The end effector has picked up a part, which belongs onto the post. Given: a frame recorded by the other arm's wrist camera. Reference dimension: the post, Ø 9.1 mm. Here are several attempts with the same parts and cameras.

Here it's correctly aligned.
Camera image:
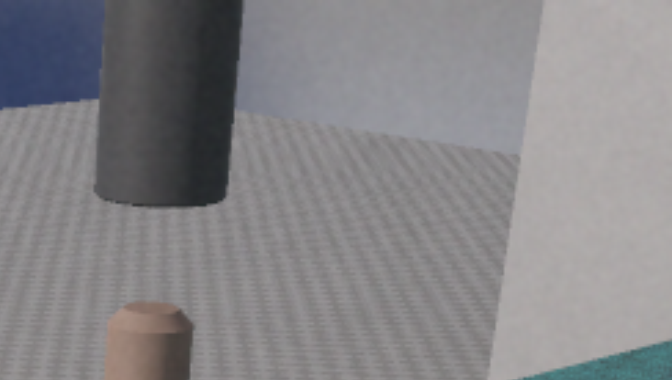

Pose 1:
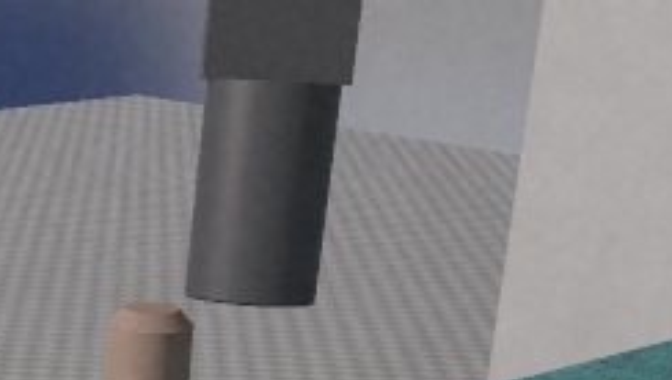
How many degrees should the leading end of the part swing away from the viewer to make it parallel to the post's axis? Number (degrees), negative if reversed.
7

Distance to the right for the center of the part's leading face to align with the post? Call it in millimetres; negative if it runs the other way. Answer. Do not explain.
-10

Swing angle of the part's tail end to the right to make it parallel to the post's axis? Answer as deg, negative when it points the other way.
-1

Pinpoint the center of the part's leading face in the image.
x=249, y=299

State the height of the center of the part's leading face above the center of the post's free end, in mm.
1 mm
